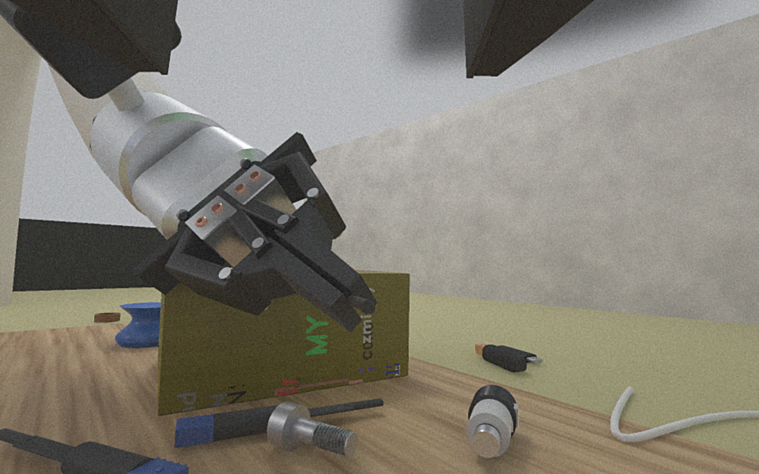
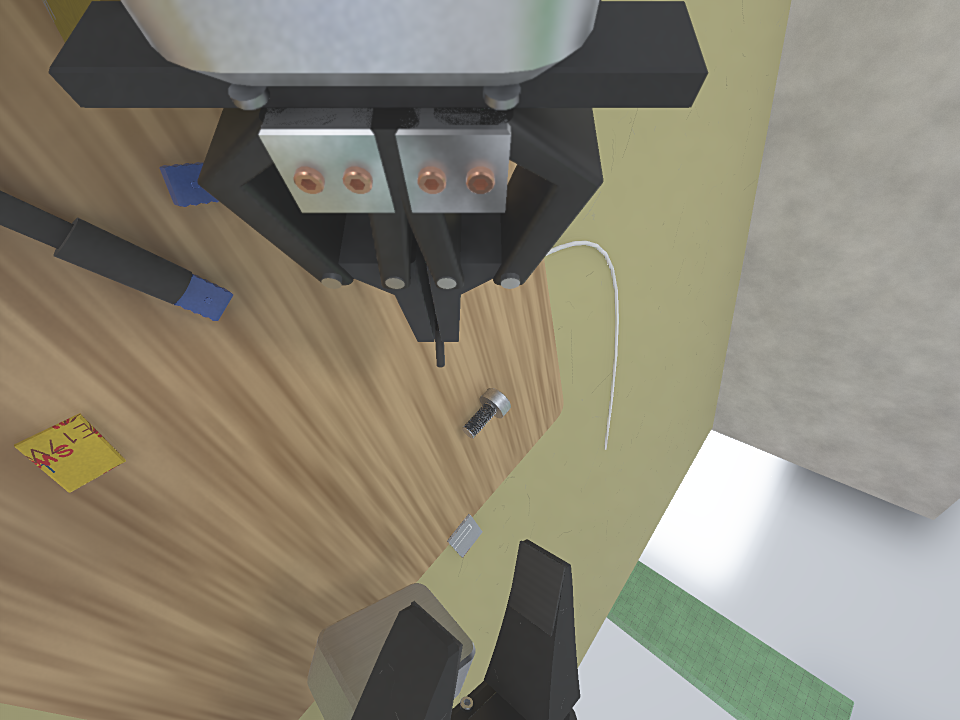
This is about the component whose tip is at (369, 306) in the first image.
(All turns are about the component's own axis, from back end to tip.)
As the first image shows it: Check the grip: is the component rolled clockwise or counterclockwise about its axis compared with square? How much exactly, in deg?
0°
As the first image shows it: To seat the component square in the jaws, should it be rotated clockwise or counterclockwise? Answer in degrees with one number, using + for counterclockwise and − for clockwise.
0
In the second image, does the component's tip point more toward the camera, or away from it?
Away
